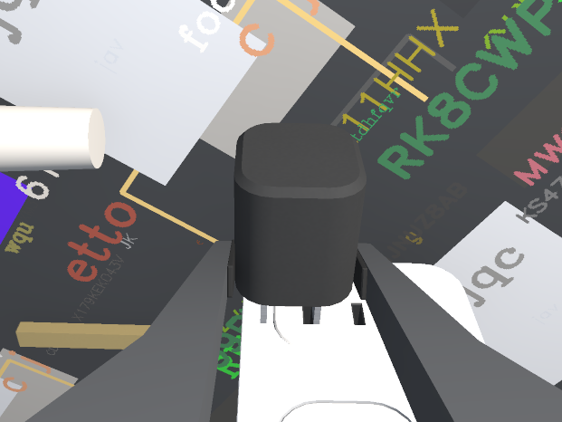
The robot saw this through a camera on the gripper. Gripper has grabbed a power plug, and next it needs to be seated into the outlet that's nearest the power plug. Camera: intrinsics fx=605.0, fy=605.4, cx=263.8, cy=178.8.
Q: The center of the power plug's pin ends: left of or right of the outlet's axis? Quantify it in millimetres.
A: 10.7 mm left
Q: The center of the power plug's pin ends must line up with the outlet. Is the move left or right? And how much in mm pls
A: 10.7 mm right
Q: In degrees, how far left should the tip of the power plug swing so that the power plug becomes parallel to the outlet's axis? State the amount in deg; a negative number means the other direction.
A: 0
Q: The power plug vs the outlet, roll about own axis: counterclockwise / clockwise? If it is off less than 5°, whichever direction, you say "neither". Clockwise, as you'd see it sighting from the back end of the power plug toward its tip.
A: neither
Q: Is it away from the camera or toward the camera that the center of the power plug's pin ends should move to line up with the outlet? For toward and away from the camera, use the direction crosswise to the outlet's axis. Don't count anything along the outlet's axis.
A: Away
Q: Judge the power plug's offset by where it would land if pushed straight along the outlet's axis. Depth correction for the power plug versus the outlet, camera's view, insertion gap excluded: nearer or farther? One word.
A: farther
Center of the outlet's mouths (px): (333, 313)
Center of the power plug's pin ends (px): (289, 315)
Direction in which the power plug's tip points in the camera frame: [-0.02, 0.83, 0.55]
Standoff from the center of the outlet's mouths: 4.2 mm
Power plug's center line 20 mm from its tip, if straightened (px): (293, 252)
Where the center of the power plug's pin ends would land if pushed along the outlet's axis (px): (288, 327)
